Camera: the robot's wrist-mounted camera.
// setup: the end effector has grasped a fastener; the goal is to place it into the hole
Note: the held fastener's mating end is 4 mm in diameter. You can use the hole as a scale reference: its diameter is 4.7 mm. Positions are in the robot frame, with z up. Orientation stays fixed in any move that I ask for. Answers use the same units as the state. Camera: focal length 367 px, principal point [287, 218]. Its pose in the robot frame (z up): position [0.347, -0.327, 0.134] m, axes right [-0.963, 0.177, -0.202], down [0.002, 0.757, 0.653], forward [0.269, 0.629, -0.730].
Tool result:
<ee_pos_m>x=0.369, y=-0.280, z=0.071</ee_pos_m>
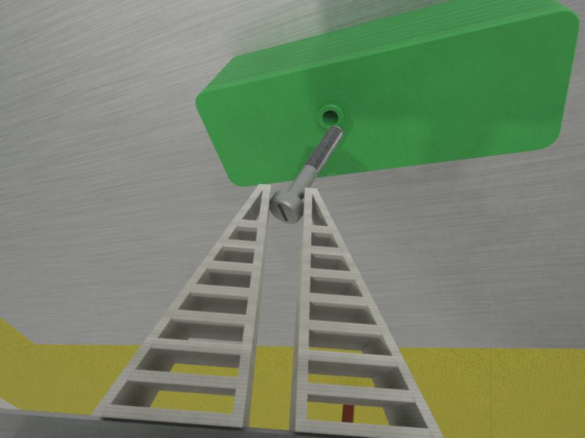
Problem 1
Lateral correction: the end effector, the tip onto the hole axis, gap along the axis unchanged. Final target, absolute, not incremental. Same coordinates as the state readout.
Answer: x=0.372, y=-0.277, z=0.071
